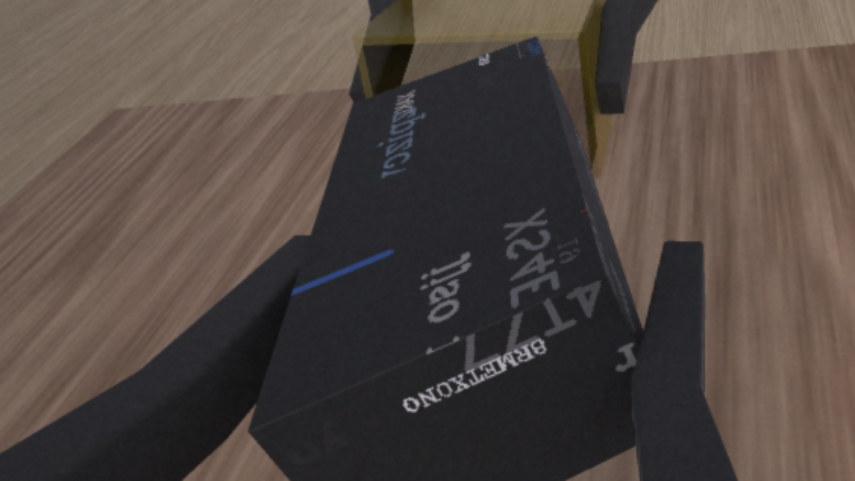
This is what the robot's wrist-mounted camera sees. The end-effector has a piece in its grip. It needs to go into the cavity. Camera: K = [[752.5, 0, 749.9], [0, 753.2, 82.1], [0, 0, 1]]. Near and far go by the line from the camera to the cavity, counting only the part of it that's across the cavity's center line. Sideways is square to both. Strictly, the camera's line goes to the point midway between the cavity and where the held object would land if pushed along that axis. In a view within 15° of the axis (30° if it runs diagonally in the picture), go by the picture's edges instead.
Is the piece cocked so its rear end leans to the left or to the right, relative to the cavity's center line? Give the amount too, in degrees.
right, 12°
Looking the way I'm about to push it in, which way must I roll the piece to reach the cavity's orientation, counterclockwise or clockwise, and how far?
Clockwise, 15°.
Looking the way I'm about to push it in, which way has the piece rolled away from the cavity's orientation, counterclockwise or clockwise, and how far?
Counterclockwise, 15°.
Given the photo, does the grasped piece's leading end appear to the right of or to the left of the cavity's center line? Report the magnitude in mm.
left, 0.5 mm
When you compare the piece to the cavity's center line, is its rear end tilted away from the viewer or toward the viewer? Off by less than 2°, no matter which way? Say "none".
toward
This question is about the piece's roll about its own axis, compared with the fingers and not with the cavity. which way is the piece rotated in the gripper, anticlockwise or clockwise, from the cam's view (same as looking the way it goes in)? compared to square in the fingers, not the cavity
anticlockwise
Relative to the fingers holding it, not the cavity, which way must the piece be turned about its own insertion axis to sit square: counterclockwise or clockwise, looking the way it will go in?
Clockwise
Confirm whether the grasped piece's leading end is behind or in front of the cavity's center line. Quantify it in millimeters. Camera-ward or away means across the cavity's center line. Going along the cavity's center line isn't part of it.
in front, 0.1 mm
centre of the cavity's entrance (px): x=482, y=112
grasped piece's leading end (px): x=473, y=121
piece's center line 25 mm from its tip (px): x=475, y=183
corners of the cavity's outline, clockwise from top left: x=362, y=45, x=577, y=38, x=591, y=172, x=392, y=181
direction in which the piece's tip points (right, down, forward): [-0.34, -0.36, 0.87]
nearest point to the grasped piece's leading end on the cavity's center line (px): x=475, y=123
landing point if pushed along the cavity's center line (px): x=480, y=110
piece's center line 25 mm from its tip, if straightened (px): x=434, y=187
